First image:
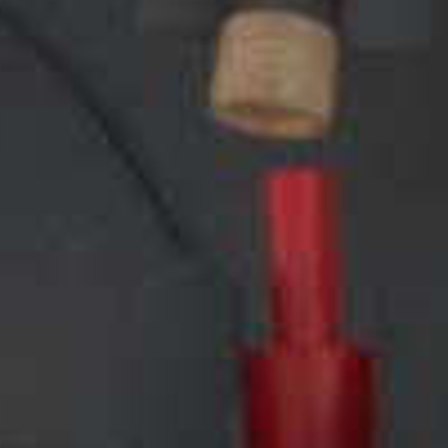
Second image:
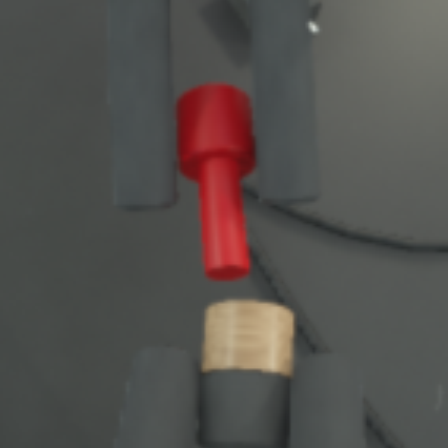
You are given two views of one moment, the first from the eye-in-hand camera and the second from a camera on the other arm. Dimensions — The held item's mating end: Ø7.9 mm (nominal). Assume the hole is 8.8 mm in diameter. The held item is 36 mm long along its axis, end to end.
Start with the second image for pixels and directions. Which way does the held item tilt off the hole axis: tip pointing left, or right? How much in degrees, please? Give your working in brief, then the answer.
Tip at [227, 273]
30 mm back along its center line: [215, 129]
If it were straight, that would be at [238, 128]
The difference has a component of 23.0 px left
At about 5.1 px/mm, that's 23.0 / 5.1 = 4.5 mm
Its rear end leans asin(4.5 / 30) = 9° that way, so its tip points right
=> Right, 9°
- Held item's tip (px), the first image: [296, 177]
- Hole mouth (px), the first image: [269, 118]
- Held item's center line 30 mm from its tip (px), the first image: [309, 421]
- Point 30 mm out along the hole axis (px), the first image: [239, 355]
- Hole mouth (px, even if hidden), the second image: [249, 313]
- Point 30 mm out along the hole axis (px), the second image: [258, 162]
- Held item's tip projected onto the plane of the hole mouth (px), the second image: [224, 312]
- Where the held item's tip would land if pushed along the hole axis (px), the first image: [303, 121]
